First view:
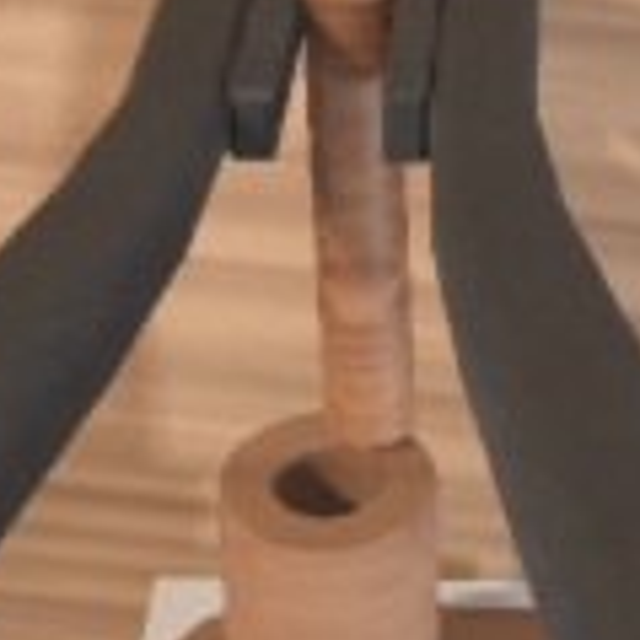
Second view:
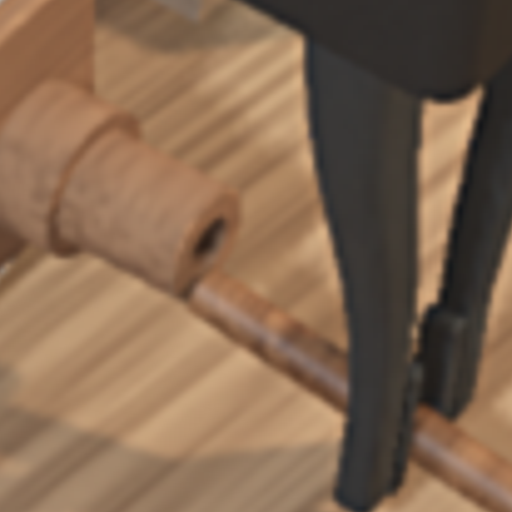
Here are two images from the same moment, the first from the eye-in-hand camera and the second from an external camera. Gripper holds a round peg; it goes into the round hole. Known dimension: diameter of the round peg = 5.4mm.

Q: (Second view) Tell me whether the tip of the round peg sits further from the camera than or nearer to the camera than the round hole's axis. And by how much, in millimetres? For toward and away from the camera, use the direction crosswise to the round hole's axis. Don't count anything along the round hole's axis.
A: 1.4 mm further

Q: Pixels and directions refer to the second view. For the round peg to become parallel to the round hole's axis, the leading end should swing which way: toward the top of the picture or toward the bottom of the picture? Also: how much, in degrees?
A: 5.7° down

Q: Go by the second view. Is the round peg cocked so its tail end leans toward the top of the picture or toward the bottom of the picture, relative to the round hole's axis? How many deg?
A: 5.7° down

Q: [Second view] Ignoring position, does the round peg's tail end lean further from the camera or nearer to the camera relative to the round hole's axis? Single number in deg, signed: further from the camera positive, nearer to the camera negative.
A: 11.3

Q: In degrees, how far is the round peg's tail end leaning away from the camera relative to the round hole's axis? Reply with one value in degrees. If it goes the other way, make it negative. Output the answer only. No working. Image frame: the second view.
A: 11.3
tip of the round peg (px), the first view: (371, 428)
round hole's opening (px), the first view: (327, 478)
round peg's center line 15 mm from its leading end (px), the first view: (358, 187)
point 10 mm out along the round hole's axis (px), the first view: (323, 336)
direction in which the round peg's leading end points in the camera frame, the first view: [0.03, 0.97, 0.23]
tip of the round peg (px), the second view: (199, 286)
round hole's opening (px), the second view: (208, 246)
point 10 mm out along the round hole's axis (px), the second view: (290, 289)
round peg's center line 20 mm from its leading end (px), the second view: (363, 396)
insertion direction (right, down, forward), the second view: [-0.80, -0.38, 0.45]
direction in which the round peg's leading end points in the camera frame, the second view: [-0.81, -0.52, 0.28]
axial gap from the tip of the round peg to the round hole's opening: 0.6 mm
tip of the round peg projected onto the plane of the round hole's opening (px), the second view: (194, 284)
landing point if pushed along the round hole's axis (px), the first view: (371, 436)
